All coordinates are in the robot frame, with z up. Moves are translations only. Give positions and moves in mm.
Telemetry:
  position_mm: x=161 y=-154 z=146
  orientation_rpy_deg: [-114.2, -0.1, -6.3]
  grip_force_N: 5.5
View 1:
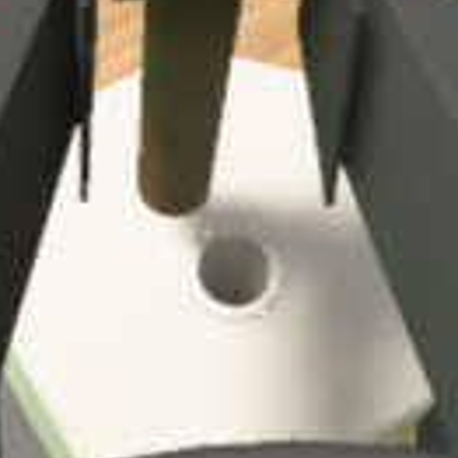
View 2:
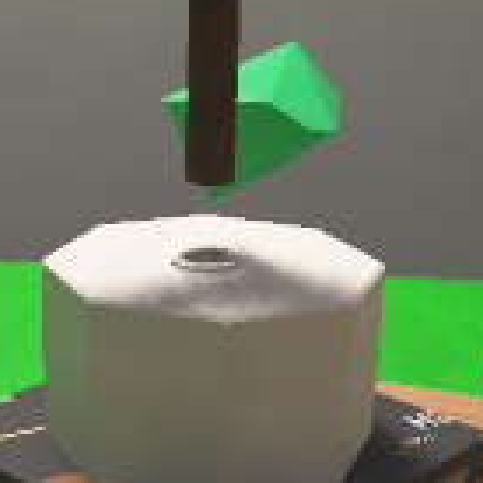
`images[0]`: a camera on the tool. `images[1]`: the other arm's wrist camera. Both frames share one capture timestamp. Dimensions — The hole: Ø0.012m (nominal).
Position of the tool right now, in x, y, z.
x=161 y=-154 z=146
